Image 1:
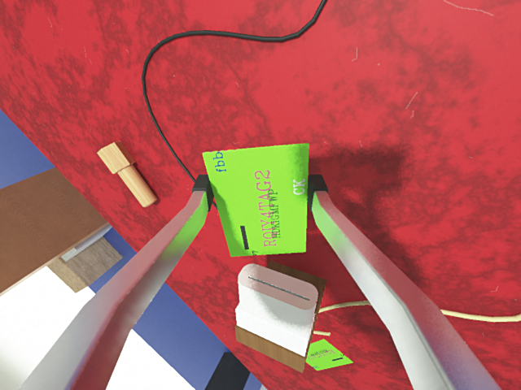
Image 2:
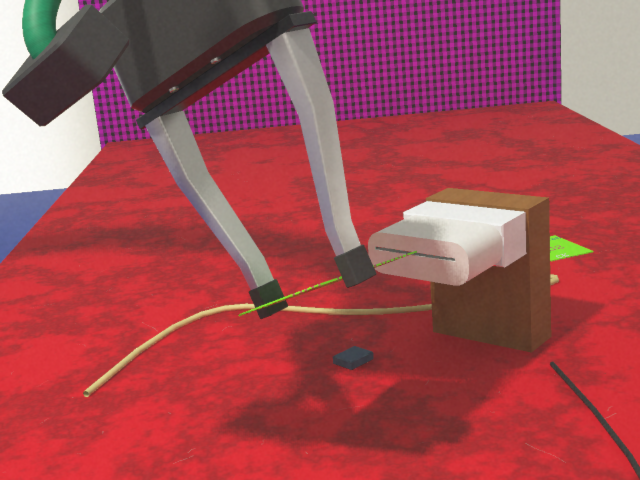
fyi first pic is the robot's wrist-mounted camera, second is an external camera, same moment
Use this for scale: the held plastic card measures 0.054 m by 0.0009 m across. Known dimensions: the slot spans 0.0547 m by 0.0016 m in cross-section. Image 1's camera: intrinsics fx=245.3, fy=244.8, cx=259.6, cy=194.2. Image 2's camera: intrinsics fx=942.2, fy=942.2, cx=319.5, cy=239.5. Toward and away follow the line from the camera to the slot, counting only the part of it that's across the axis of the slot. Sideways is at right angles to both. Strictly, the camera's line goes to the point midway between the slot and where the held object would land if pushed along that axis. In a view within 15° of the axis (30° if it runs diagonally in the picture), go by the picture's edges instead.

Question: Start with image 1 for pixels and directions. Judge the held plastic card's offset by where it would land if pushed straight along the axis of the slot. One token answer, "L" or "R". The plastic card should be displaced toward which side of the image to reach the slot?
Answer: R
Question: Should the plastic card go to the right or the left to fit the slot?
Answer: It should go to the right.
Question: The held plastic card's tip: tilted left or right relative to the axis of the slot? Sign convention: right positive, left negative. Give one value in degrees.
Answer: 5
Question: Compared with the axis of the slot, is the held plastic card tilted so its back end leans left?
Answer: Yes
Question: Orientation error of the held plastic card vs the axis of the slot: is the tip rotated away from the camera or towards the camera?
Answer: Away
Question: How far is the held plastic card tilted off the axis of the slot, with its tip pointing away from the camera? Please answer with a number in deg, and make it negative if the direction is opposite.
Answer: 6
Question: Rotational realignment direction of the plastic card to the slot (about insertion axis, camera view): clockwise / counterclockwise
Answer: clockwise
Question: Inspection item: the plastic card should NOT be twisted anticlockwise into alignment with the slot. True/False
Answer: True
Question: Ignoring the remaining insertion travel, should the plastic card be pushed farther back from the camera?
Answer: Yes.
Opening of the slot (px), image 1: (277, 287)
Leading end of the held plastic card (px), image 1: (267, 254)
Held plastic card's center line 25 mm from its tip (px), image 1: (265, 230)
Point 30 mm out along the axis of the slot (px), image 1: (279, 263)
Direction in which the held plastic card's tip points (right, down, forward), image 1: [0.10, 0.78, 0.62]
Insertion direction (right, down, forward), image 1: [0.00, 0.83, 0.55]
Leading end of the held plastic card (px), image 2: (377, 266)
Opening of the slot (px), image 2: (413, 253)
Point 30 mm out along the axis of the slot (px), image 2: (384, 269)
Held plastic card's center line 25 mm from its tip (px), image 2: (351, 275)
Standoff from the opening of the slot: 45 mm
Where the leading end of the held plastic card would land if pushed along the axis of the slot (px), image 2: (422, 242)
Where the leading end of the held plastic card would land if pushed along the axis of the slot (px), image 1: (266, 292)
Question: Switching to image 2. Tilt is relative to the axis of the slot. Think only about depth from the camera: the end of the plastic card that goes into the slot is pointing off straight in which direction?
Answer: Away from the camera
